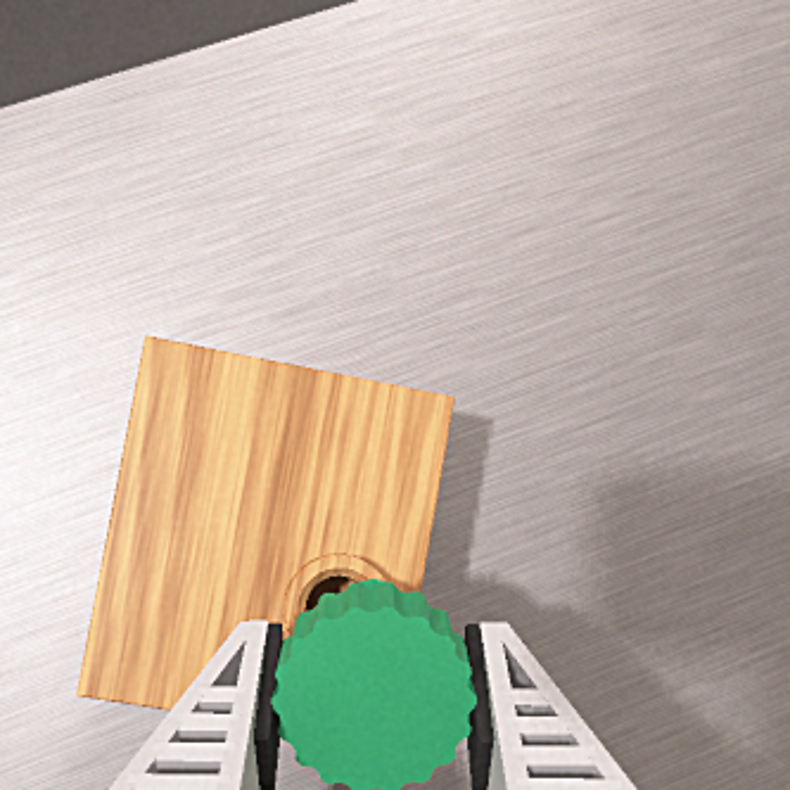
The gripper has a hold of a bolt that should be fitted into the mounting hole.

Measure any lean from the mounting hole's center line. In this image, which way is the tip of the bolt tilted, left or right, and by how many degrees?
Right, 7.8 degrees

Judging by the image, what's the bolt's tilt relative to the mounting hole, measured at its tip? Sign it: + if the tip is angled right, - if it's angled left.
7.8°

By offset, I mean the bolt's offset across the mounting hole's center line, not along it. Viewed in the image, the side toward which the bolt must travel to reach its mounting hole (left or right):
Left

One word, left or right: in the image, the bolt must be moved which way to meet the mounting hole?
left

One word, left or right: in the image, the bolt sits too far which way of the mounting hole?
right

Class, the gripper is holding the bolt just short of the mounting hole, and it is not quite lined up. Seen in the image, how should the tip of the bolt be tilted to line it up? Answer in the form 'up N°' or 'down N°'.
down 15.3°

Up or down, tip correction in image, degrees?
Down 15.3°

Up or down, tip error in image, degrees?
Up 15.3°
